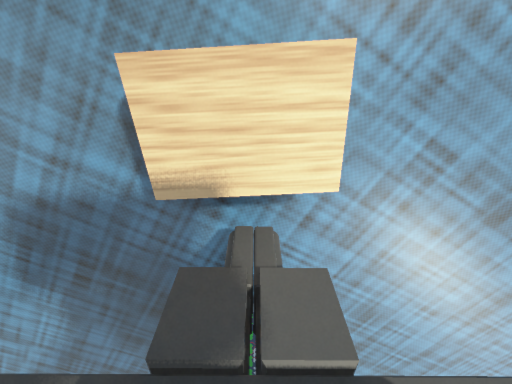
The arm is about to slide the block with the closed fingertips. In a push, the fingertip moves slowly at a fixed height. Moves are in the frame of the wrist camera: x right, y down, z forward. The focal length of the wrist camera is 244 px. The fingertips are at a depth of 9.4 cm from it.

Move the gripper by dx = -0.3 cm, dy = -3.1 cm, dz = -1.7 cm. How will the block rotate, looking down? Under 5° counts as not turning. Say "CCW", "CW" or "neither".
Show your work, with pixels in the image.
The push goes from [253, 249] to [244, 162].
In the image, it goes mostly up.
The center of mass is at [242, 122].
The push's line passes through the center of mass.
Pushing up, through the center of mass, slides it with almost no turn.
Answer: neither

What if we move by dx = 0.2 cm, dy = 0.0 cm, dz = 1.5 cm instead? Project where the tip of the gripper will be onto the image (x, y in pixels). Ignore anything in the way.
[258, 241]

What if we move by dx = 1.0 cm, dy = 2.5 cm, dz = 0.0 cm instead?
[280, 313]

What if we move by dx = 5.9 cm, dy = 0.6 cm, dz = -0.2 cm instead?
[408, 266]

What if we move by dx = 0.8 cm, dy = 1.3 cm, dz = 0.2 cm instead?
[275, 281]
